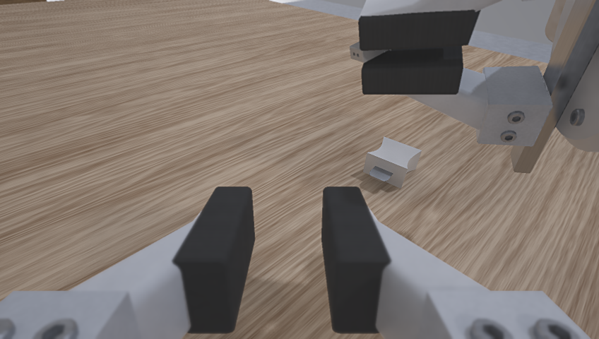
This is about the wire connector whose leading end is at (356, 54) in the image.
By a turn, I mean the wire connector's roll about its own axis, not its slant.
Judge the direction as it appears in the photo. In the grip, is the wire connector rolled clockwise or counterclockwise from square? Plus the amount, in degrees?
Counterclockwise, 4.3°
